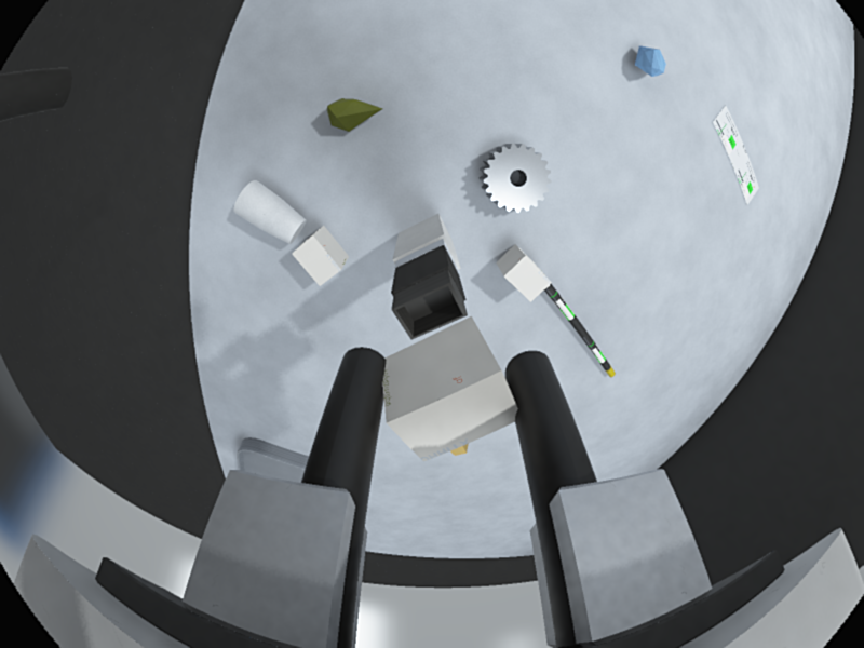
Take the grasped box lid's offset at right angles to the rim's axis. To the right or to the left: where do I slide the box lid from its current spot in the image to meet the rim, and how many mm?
To the left, 1.8 mm
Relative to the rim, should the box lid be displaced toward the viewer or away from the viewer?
Away from the viewer
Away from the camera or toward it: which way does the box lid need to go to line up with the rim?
away
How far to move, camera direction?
0.9 mm away from the camera.
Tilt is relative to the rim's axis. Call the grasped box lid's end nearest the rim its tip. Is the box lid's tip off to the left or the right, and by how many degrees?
The left, 8°
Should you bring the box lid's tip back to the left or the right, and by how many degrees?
The right, 8°
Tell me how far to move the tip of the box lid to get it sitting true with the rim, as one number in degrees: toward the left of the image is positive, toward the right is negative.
-8°
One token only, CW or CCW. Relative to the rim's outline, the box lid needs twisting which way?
CCW
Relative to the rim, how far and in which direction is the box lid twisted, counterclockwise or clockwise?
It's twisted 2° clockwise.
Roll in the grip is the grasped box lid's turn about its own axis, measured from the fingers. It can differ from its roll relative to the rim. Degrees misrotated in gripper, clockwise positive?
-26°
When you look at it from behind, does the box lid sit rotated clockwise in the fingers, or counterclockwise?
counterclockwise
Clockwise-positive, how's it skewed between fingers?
-26°
